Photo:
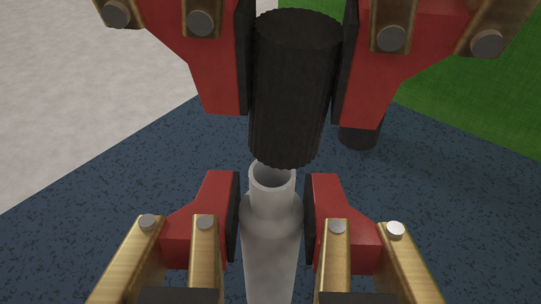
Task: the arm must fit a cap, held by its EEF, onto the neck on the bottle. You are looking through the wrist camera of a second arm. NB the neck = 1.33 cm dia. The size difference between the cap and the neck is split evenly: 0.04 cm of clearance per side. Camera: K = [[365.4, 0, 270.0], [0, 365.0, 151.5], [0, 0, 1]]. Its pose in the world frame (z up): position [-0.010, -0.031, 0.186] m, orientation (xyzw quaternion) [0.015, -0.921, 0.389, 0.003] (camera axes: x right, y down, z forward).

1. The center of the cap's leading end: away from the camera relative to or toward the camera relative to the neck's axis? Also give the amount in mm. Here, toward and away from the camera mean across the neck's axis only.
0.4 mm away
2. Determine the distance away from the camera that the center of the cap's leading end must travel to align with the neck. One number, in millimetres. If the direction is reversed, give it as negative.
-0.4
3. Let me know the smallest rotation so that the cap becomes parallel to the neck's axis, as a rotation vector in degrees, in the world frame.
[-4, 4, 0]
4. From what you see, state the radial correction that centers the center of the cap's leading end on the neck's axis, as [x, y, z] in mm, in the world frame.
[2.6, 0.4, 0.0]
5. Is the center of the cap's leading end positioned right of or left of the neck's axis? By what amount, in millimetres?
2.6 mm right
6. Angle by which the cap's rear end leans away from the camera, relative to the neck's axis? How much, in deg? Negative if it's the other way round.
4.4
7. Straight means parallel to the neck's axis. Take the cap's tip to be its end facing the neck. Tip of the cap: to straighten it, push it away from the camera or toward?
Away
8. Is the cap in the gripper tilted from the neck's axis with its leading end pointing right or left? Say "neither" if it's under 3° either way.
left
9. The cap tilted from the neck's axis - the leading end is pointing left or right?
left
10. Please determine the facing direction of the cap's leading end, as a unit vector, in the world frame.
[0.06, 0.00, -1.00]
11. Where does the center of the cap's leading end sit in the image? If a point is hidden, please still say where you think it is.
(283, 144)
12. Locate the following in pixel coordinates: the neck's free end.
(272, 171)
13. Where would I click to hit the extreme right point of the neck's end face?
(296, 172)
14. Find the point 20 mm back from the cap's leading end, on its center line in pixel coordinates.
(292, 77)
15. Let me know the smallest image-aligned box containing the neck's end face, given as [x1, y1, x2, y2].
[248, 153, 296, 191]
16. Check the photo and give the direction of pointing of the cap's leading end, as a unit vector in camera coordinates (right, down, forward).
[-0.08, 0.72, 0.69]
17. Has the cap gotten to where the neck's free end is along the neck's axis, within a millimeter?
no
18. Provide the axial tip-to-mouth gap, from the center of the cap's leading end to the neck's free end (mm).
11.0
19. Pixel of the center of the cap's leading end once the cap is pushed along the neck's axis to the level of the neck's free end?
(281, 171)
